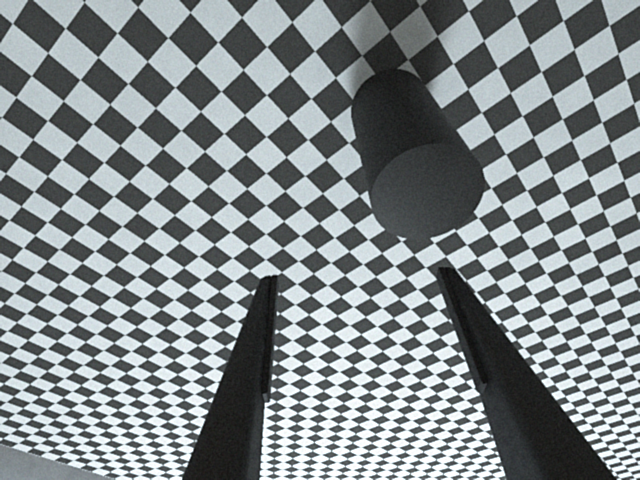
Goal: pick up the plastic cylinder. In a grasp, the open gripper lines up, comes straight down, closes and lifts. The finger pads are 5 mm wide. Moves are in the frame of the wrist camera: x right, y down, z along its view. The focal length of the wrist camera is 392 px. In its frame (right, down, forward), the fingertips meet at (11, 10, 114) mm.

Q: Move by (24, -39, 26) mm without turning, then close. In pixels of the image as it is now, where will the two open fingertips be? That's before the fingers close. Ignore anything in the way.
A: (352, 162) and (480, 156)

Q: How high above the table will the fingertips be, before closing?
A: 46 mm

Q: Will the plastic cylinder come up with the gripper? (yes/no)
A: yes
